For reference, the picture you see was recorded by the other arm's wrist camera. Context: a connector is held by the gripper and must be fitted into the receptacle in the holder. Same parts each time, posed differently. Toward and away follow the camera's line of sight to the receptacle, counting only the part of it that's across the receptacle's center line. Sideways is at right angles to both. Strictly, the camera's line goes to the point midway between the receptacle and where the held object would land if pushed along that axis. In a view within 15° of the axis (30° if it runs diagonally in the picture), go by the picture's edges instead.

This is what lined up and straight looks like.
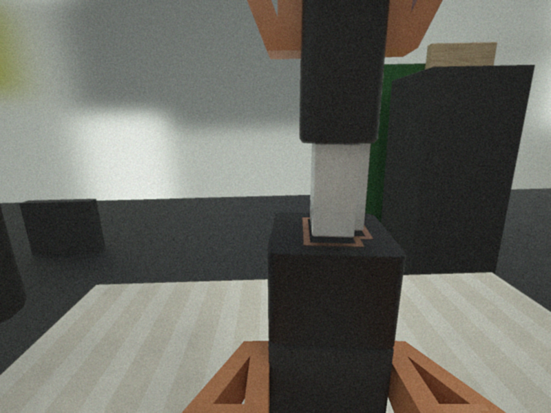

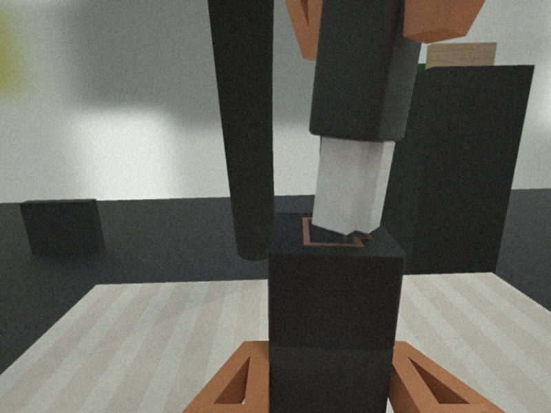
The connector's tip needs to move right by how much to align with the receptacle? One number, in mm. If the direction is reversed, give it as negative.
-3

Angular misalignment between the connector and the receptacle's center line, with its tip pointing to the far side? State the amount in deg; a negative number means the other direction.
0
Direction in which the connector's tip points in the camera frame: [-0.08, 0.95, 0.29]

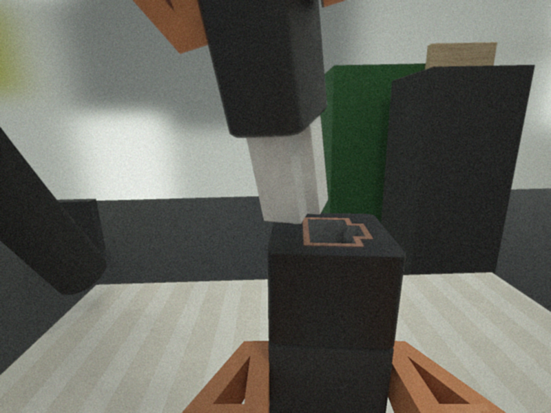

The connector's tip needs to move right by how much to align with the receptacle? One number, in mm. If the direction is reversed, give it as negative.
6

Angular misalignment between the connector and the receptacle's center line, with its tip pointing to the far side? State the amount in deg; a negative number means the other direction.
14
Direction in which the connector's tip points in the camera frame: [0.16, 0.86, 0.48]

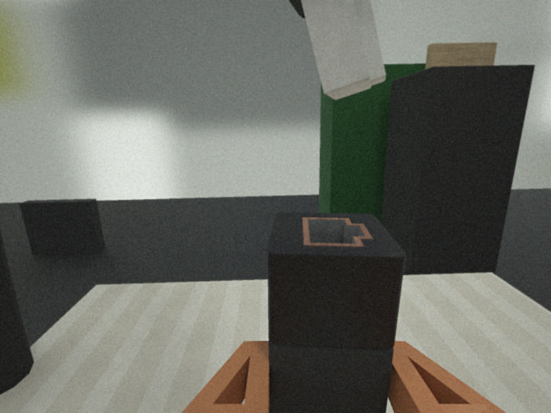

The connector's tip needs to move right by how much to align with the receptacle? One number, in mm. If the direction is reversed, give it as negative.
-2

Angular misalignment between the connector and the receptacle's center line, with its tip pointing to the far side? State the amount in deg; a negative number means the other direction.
-2
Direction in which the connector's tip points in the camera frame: [0.28, 0.95, 0.17]

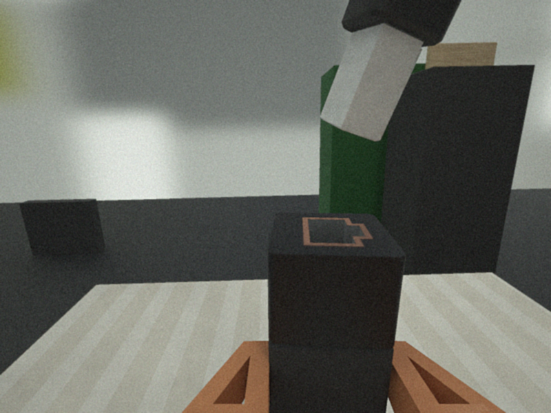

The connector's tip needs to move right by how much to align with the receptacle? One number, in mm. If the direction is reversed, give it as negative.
-2

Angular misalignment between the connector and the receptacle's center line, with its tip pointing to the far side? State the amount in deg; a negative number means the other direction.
2
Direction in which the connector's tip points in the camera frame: [-0.32, 0.88, 0.35]

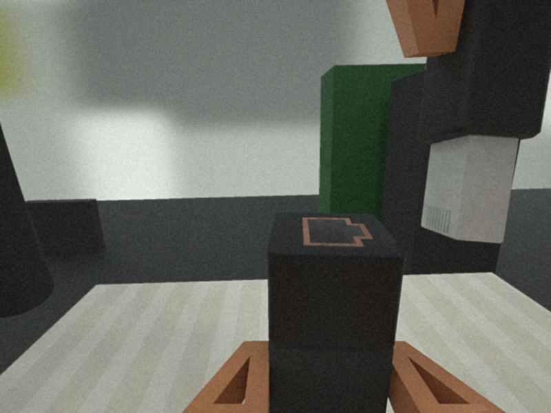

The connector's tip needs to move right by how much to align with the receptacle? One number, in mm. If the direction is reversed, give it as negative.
-20

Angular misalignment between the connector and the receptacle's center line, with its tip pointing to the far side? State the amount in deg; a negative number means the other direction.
-11
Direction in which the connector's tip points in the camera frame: [-0.07, 0.99, 0.10]

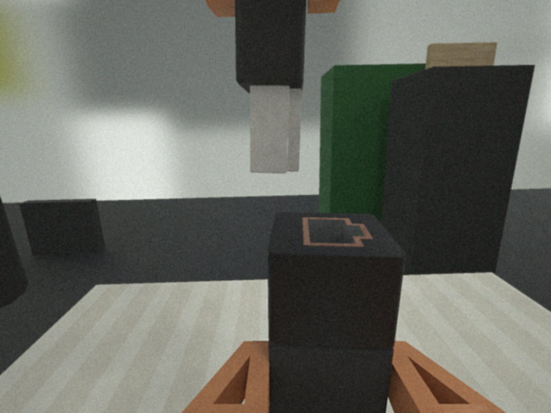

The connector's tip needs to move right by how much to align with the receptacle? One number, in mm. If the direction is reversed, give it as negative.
11

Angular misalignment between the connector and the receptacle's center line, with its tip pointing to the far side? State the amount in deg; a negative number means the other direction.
-2
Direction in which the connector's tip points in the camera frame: [-0.02, 0.97, 0.23]

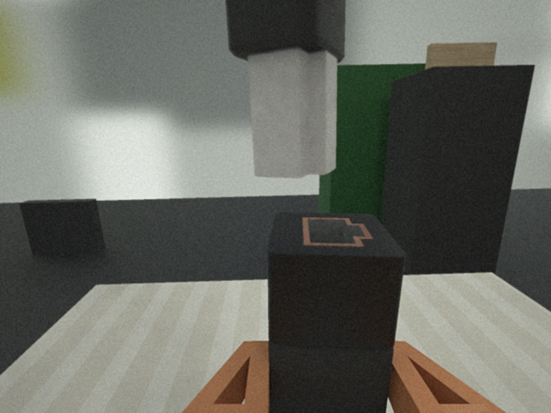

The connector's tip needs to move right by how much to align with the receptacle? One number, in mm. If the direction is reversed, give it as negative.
6

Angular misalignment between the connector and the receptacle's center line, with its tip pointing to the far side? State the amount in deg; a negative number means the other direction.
-1
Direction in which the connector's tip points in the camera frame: [0.04, 0.97, 0.26]
